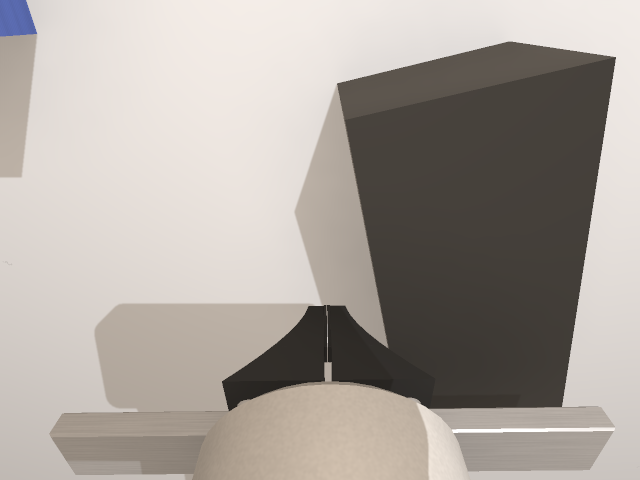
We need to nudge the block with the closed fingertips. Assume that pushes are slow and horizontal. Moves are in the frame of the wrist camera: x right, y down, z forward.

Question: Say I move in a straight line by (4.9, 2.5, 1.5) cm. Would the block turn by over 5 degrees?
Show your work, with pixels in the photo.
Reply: The push goes from (326, 312) to (456, 370).
In the photo, it goes mostly right.
The center of mass is at (454, 287).
The push's line passes below the center of mass.
Pushing right, below the center of mass, turns it counterclockwise.
Answer: Yes.
